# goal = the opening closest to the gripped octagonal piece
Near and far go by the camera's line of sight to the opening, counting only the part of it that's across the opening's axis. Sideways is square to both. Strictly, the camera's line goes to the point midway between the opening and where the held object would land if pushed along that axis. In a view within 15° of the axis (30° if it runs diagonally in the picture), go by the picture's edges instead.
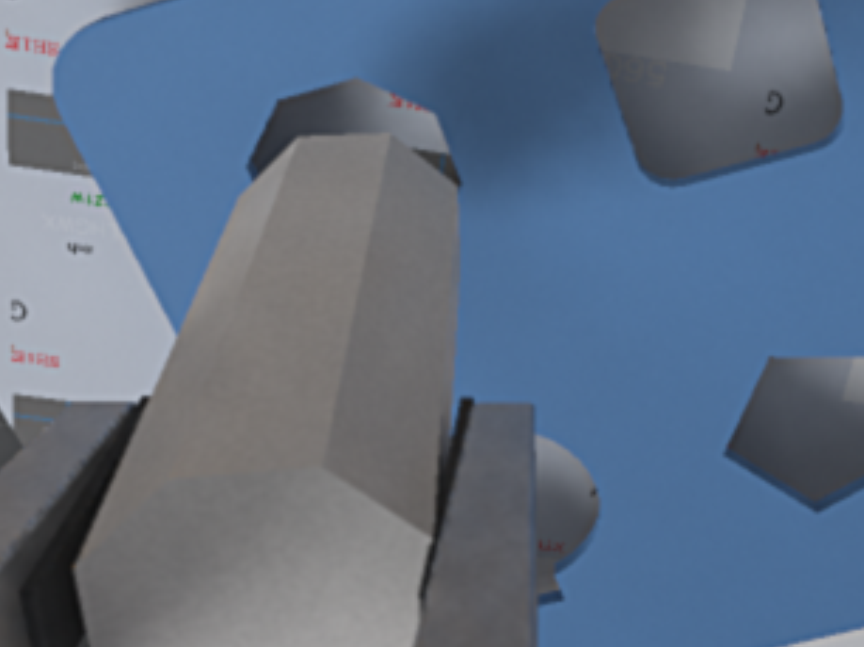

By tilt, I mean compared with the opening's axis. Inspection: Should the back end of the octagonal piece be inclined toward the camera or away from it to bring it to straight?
The back end should be inclined 2.8° away from the camera.
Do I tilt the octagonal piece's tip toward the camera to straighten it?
Yes.
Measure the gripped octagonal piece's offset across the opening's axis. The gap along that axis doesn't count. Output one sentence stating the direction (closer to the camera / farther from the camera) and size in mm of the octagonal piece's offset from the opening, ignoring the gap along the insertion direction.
The octagonal piece is 3.1 mm closer to the camera.
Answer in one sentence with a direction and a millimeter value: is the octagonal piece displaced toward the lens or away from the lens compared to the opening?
It is displaced 3.1 mm toward the lens.
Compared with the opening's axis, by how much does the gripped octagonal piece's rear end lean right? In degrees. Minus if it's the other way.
5.3
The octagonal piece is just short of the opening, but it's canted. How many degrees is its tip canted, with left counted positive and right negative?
+5.3°
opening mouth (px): (354, 175)
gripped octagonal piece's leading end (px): (352, 229)
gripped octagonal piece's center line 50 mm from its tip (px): (274, 562)
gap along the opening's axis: 16.5 mm
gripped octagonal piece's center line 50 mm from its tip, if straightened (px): (207, 567)
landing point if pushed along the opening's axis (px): (380, 164)
